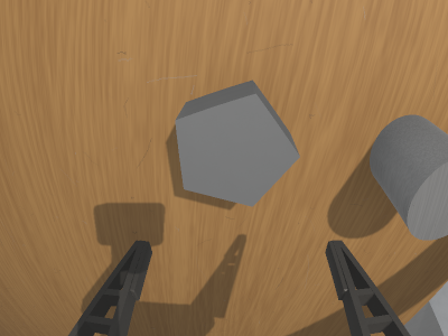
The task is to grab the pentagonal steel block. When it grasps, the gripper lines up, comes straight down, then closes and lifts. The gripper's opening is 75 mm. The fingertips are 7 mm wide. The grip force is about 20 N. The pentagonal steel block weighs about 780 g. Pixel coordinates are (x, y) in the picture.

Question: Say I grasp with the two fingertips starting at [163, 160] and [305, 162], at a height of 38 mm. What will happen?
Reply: The fingers miss it, and close on air.
